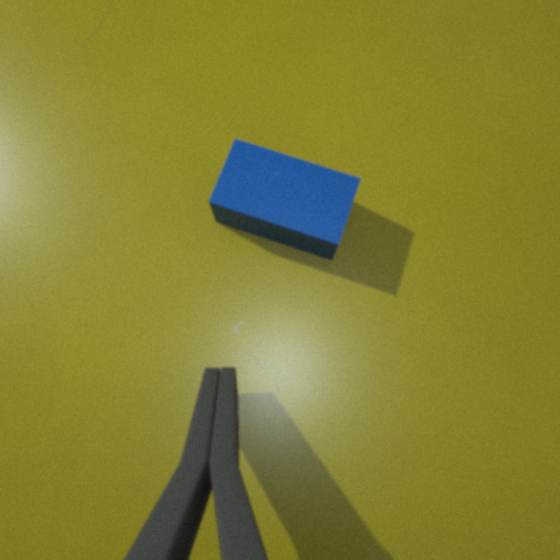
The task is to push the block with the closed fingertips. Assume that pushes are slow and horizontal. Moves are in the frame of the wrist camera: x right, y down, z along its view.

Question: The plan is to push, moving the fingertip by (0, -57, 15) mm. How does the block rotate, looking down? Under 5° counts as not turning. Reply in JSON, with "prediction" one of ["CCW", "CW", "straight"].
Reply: {"prediction": "CW"}

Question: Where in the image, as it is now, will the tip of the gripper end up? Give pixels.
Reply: (227, 186)

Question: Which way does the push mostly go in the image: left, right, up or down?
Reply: up

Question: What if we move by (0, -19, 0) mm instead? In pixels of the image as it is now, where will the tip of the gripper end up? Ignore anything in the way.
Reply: (221, 313)

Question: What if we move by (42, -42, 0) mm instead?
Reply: (374, 230)

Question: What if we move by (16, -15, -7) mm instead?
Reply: (280, 329)
